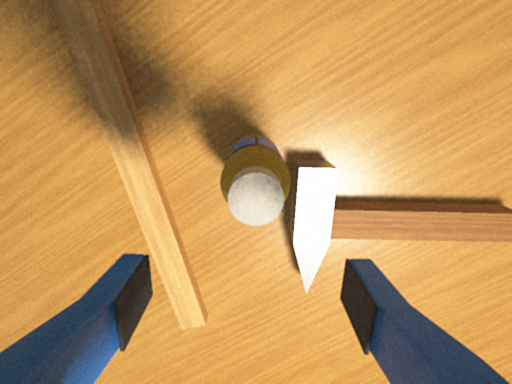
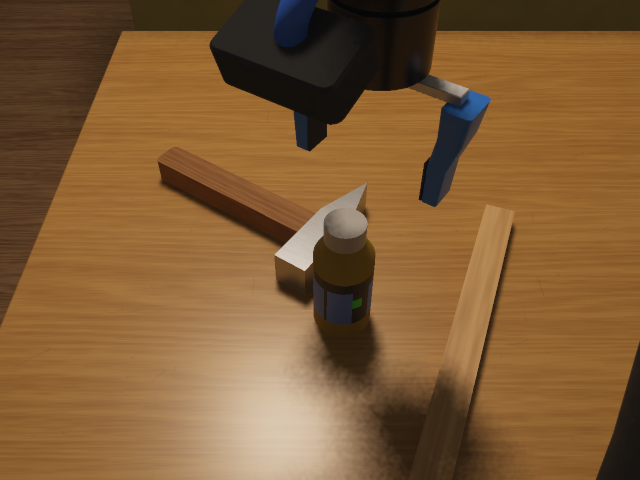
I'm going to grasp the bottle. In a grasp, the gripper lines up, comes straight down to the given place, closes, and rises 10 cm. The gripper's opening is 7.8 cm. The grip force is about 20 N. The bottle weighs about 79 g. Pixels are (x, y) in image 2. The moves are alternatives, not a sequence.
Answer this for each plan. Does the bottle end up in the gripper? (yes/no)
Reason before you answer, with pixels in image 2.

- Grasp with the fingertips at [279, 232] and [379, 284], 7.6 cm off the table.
Way in: clear.
The fingers overlap it by 1.9 cm from their tips.
They meet a corner or a slope.
That's too steep for friction to hold.
Answer: no

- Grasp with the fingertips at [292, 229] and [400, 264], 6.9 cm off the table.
Way in: clear.
The fingers overlap it by 2.6 cm from their tips.
Width at the pads: 3.7 cm
Once gripped, the pads press on it about 30° from head-on.
Weight: about 79 g
Center of mass: [343, 277], 0.4 cm horizontally from the middle of where it's gripped
The pads can hold that.
Answer: yes

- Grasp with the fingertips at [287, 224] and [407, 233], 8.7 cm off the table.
Way in: clear.
The fingers overlap it by 0.8 cm from their tips.
Width at the pads: 2.7 cm
Once gripped, the pads press on it head-on.
Weight: about 79 g
Center of mass: [343, 277], 0.3 cm horizontally from the middle of where it's gripped
The pads can hold that.
Answer: yes

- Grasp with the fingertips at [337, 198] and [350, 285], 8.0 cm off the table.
Way in: clear.
The fingers overlap it by 1.5 cm from their tips.
Width at the pads: 2.7 cm
Once gripped, the pads press on it head-on.
Weight: about 79 g
Center of mass: [343, 277], 0.1 cm horizontally from the middle of where it's gripped
The pads can hold that.
Answer: yes

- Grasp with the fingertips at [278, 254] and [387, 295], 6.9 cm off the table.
Way in: clear.
The fingers overlap it by 2.6 cm from their tips.
They meet a corner or a slope.
That's too steep for friction to hold.
Answer: no

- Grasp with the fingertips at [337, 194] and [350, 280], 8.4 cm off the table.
Way in: clear.
The fingers overlap it by 1.1 cm from their tips.
Width at the pads: 2.7 cm
Once gripped, the pads press on it head-on.
Weight: about 79 g
Center of mass: [343, 277], 0.1 cm horizontally from the middle of where it's gripped
The pads can hold that.
Answer: yes

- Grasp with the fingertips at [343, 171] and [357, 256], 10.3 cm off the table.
Way in: clear.
Between the pads: nothing. They close 0.8 cm short of it.
Answer: no

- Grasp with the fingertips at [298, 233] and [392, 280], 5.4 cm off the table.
Way in: clear.
The fingers overlap it by 4.0 cm from their tips.
Width at the pads: 4.1 cm
Once gripped, the pads press on it head-on.
Weight: about 79 g
Center of mass: [343, 277], 0.7 cm horizontally from the middle of where it's gripped
The pads can hold that.
Answer: yes
